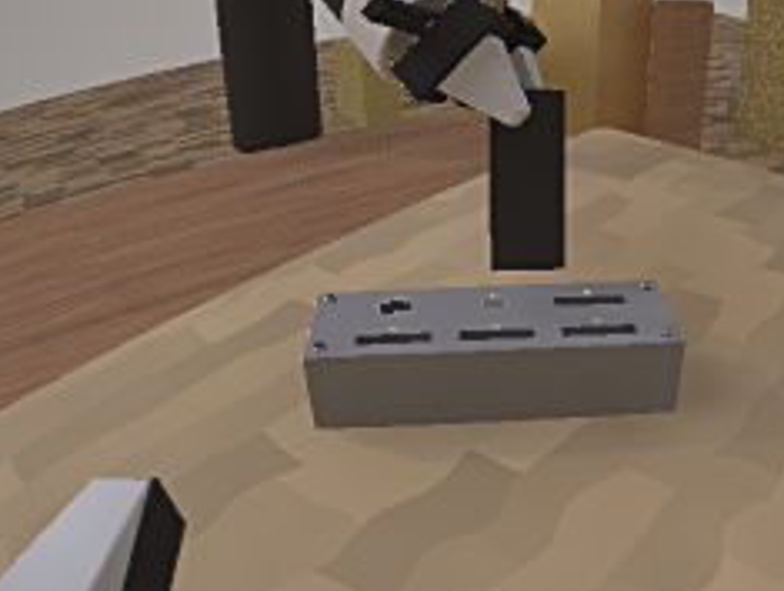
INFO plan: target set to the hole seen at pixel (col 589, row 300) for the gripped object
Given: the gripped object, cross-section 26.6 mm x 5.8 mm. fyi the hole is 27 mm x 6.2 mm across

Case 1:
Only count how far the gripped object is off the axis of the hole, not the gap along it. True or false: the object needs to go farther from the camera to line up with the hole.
True
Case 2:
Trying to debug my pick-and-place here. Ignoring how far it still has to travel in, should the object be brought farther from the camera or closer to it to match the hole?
Farther
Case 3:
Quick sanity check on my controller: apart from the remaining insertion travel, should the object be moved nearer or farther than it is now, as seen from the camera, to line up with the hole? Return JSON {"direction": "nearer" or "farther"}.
{"direction": "farther"}
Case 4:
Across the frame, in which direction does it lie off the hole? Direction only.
left
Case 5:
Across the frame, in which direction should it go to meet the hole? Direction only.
right
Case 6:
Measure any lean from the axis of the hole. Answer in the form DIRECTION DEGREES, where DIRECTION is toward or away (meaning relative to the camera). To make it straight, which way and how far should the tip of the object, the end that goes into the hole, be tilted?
away 21
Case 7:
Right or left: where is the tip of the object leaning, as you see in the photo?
right
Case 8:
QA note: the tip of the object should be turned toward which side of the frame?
Left
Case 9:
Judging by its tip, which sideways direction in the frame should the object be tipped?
Left
